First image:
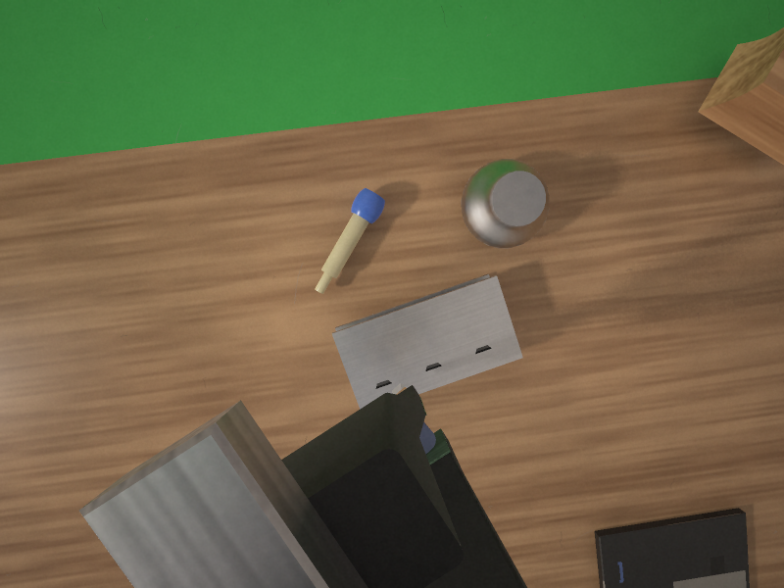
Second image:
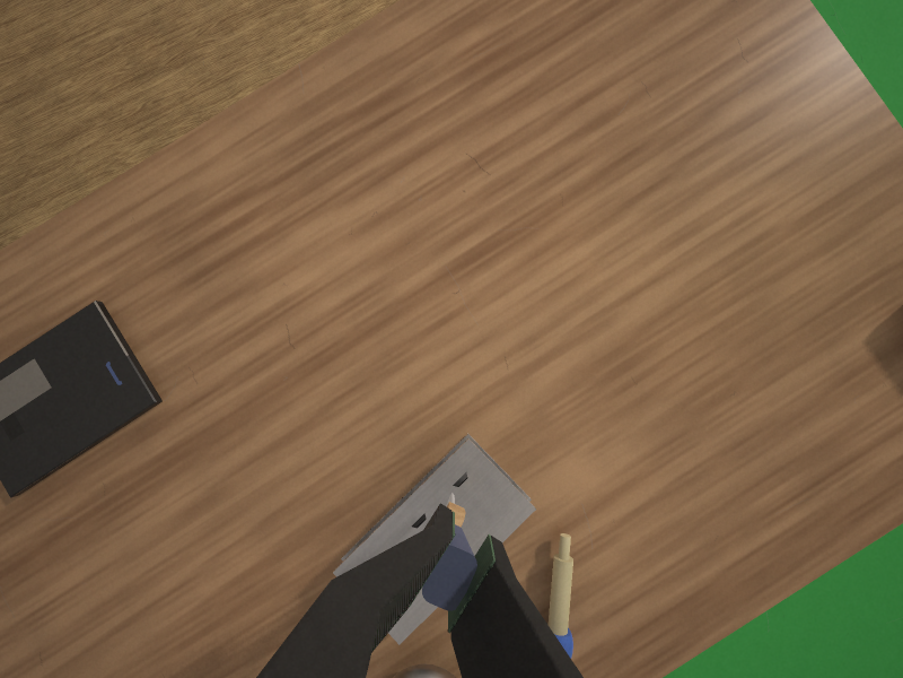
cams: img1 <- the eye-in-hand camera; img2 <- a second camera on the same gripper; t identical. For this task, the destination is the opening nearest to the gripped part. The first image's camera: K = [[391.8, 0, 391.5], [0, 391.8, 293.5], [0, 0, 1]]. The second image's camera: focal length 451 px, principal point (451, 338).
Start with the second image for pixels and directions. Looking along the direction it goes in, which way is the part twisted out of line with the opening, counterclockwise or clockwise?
It's twisted 22.0° counterclockwise out of line.
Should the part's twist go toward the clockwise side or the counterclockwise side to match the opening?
clockwise
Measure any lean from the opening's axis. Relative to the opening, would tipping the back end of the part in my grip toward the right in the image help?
No
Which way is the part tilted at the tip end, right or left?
Left
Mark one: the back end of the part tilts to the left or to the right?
right
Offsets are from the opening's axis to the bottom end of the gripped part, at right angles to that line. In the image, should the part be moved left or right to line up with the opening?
Right
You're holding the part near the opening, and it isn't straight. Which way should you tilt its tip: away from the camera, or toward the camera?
away
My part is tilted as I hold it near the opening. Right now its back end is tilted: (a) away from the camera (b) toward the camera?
a
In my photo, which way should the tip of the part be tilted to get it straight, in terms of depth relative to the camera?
Away from the camera
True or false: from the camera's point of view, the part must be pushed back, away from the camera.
False
